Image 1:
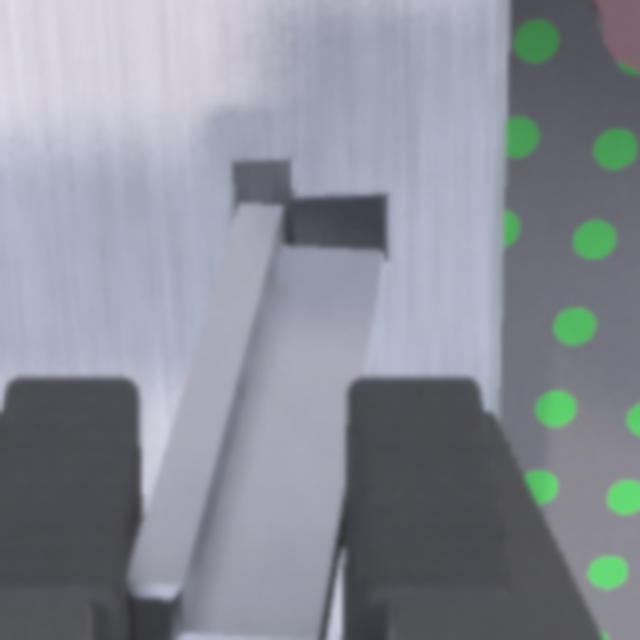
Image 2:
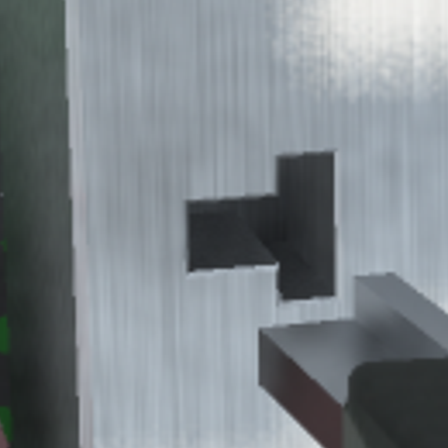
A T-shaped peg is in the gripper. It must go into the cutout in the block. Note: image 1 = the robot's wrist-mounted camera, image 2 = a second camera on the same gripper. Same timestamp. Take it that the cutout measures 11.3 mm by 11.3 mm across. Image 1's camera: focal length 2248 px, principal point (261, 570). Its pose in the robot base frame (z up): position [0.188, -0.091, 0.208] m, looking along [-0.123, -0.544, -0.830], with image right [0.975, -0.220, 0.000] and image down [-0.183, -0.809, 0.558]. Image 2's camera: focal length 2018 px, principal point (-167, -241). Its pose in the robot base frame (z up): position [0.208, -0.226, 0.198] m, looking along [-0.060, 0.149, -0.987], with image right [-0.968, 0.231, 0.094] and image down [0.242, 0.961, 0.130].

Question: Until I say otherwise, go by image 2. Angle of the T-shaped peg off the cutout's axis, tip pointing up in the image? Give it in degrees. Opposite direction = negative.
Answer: -0.7
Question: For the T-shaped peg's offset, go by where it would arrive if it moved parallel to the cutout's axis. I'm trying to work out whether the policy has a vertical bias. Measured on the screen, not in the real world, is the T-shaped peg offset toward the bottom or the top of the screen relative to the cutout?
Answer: Bottom
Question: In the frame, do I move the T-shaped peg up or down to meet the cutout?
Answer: up
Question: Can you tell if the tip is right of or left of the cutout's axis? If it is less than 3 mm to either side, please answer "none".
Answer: none
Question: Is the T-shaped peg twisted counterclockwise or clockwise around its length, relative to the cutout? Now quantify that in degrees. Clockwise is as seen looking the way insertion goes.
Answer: 2.1 degrees clockwise
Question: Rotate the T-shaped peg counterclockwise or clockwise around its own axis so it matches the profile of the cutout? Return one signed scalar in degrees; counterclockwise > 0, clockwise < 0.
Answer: 2.1
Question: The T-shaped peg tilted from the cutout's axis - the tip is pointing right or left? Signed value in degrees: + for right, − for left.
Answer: -7.0
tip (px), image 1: (312, 270)
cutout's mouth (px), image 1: (311, 233)
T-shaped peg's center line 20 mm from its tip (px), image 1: (278, 418)
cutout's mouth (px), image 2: (263, 233)
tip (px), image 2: (322, 345)
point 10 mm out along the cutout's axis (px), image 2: (307, 284)
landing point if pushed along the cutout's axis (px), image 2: (265, 274)
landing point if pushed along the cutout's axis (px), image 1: (309, 192)
